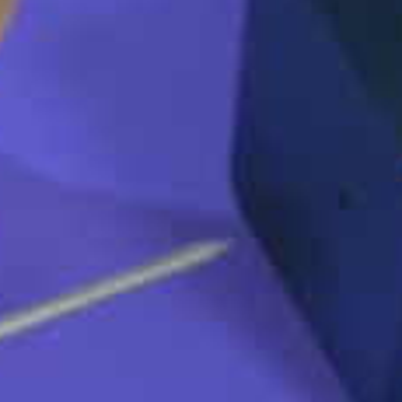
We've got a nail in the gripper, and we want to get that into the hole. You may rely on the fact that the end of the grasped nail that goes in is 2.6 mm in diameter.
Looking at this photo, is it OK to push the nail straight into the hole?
Yes. It's lined up and straight, so guide it straight in.
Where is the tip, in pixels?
(231, 242)
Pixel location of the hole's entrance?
(343, 200)
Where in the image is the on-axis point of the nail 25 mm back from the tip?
(38, 315)
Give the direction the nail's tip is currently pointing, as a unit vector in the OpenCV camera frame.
[0.90, -0.37, 0.23]
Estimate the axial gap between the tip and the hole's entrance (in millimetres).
14.9 mm
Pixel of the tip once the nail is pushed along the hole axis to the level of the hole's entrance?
(343, 198)
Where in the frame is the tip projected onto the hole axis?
(232, 244)
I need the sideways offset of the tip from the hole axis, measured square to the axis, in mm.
0.2 mm
